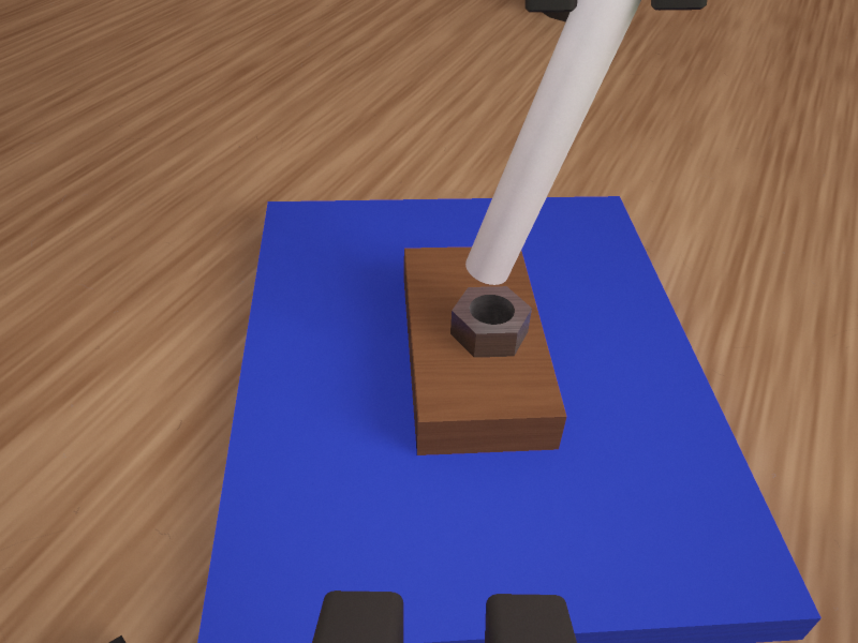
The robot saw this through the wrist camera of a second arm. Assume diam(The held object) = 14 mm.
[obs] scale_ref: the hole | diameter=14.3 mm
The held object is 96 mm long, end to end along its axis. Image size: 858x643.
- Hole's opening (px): (492, 309)
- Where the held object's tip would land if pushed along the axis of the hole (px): (484, 294)
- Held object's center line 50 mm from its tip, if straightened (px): (502, 120)
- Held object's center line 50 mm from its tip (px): (549, 131)
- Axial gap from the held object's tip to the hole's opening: 10 mm

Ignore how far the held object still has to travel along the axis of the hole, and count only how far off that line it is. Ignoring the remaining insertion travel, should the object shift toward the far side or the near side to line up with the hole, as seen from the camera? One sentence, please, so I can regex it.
It should shift toward the near side.

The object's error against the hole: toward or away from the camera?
Away

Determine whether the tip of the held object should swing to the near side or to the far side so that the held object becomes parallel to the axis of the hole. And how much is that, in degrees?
Near side, 1°
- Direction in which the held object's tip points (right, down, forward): [-0.27, 0.67, 0.69]
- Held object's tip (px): (487, 269)
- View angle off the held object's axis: 53°
